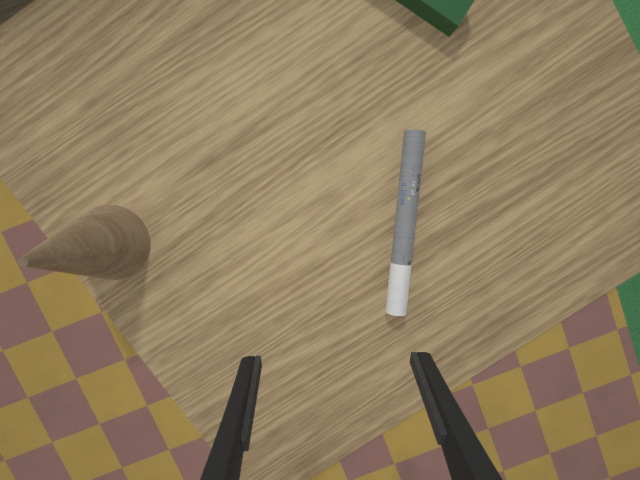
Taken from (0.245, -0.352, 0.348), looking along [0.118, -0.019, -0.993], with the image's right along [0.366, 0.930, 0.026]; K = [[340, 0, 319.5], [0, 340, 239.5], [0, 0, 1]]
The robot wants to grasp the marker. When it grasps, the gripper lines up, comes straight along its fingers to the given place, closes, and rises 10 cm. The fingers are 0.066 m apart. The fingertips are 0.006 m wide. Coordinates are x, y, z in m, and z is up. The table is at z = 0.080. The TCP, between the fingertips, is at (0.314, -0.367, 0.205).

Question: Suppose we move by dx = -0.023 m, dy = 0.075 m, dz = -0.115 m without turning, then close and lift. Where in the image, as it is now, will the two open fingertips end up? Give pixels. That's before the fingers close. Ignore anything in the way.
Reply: (362, 228) and (448, 227)

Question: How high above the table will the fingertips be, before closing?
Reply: 0.010 m

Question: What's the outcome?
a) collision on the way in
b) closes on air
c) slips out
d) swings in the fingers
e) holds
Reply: e

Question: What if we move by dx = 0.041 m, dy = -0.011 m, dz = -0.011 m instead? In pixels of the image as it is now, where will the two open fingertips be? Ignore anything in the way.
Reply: (277, 430) and (410, 426)

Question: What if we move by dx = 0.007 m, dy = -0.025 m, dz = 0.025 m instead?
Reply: (197, 433) and (374, 427)

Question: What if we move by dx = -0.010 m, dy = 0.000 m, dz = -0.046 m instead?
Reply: (266, 307) and (381, 305)
